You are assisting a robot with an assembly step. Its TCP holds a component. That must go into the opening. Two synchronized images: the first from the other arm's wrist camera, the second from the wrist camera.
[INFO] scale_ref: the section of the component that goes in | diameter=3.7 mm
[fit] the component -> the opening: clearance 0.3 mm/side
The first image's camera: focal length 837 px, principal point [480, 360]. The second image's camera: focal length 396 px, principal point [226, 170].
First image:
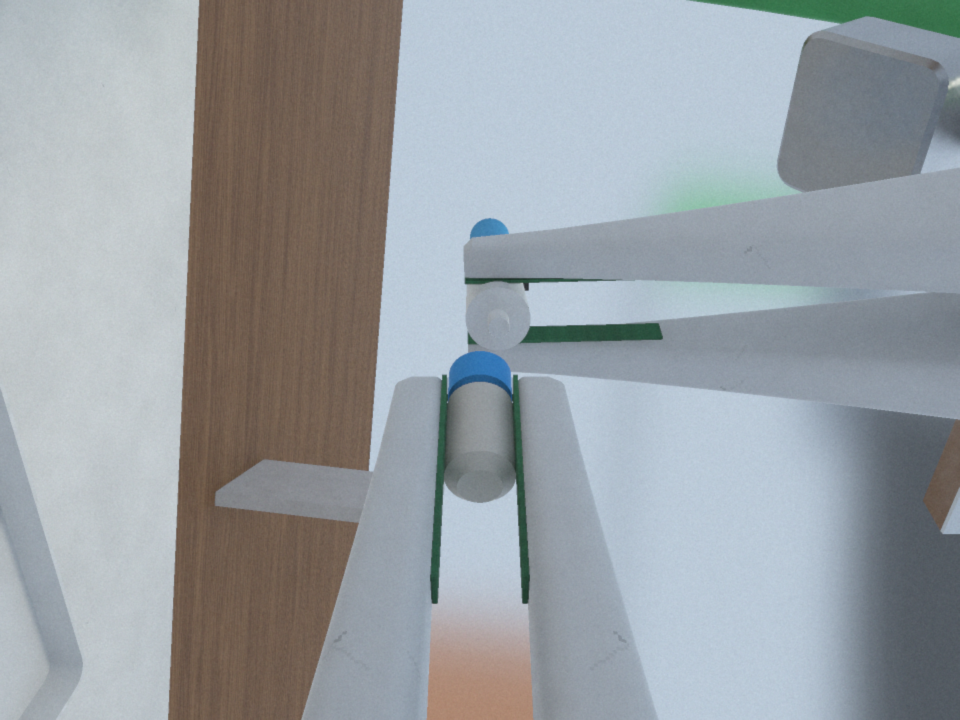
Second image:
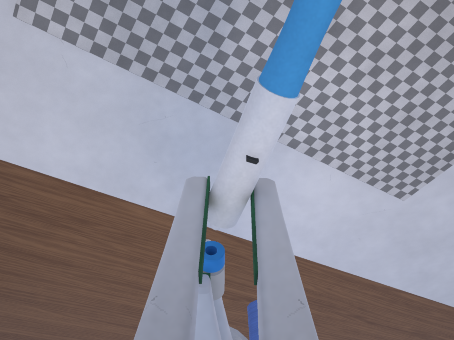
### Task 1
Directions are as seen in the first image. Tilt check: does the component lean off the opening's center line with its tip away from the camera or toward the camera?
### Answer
toward
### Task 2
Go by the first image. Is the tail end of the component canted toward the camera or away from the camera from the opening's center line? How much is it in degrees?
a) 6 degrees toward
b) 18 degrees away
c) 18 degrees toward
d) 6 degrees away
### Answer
b
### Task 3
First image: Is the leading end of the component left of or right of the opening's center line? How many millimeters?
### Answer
right, 3 mm
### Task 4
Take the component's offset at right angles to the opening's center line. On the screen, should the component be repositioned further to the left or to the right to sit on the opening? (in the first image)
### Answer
It should be repositioned further to the left.
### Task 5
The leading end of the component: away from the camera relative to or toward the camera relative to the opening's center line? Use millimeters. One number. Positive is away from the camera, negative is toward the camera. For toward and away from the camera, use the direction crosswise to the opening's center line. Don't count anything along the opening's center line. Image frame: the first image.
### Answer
2
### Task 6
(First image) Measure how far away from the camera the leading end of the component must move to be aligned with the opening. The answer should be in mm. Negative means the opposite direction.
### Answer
-2
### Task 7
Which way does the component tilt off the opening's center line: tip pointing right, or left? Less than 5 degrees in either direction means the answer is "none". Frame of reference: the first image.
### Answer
none
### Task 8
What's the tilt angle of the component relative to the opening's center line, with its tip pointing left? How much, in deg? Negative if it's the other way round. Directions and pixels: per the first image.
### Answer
-1
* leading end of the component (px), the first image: [498, 327]
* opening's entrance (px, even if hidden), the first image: [480, 374]
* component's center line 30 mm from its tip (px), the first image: [494, 286]
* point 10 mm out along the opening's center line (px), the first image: [480, 336]
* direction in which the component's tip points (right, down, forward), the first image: [0.01, 0.32, -0.95]
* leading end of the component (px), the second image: [215, 226]
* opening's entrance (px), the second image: [211, 250]
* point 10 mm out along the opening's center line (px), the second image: [210, 229]
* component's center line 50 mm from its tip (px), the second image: [277, 88]
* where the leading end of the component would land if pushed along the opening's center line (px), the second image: [215, 257]
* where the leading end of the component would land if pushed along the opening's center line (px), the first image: [500, 382]
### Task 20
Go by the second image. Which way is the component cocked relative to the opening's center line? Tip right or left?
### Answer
left
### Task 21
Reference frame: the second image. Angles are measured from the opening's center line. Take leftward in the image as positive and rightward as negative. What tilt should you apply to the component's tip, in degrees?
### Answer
-18°
